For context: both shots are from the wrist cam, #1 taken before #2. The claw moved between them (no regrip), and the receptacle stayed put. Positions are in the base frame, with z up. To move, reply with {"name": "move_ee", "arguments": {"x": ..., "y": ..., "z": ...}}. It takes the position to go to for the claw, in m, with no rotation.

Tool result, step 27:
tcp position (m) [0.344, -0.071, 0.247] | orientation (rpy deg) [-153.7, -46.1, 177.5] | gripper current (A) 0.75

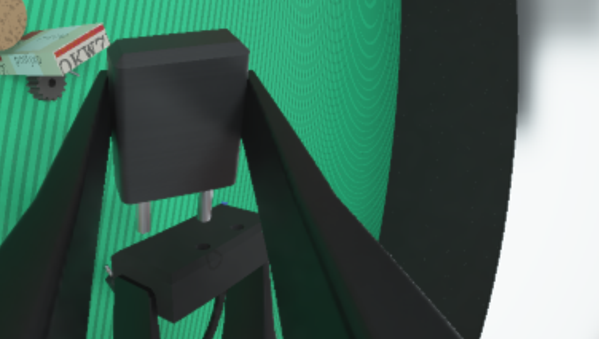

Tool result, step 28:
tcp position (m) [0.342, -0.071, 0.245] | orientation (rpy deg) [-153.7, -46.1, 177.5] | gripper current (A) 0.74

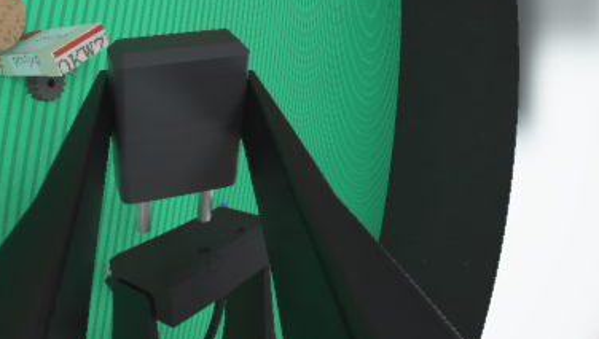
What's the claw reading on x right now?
0.342
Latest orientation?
[-153.7, -46.1, 177.5]
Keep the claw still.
{"name": "move_ee", "arguments": {"x": 0.342, "y": -0.071, "z": 0.245}}
